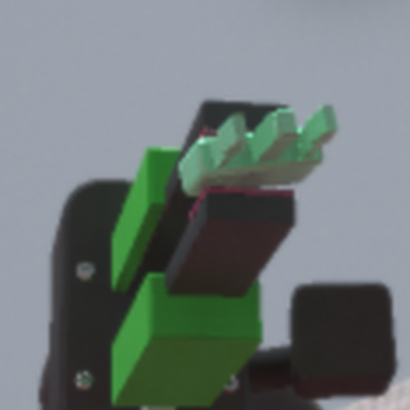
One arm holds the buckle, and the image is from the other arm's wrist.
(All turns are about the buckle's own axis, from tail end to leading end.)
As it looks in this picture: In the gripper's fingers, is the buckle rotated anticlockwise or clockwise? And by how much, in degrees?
anticlockwise, 11 degrees
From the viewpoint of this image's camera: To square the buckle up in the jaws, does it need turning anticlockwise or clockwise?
clockwise
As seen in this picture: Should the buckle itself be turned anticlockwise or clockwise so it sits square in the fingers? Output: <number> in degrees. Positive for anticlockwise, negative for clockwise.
-11
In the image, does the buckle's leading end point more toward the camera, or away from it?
toward
